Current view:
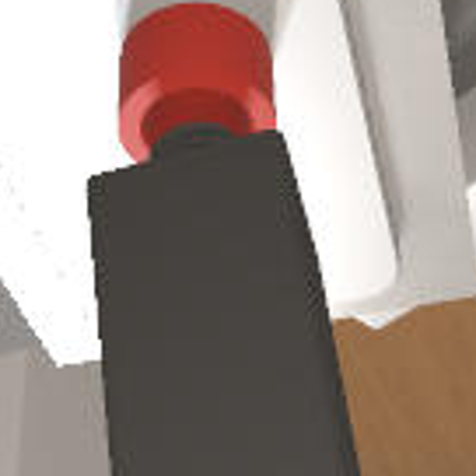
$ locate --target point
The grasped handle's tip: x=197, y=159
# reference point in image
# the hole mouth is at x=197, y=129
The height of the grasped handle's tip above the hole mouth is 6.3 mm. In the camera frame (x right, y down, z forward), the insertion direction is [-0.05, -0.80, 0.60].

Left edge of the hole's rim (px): x=143, y=130
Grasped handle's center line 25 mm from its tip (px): x=214, y=275
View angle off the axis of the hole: 45 deg
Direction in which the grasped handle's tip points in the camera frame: [-0.14, -0.72, 0.68]
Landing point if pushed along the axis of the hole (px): x=197, y=130

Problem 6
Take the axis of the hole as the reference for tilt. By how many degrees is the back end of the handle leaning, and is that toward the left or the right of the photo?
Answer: 5°, toward the right.

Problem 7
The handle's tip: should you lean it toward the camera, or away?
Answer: toward

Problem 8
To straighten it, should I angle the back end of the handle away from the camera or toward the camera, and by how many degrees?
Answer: Away from the camera, 6 degrees

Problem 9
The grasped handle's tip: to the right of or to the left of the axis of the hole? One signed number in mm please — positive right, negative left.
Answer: 0
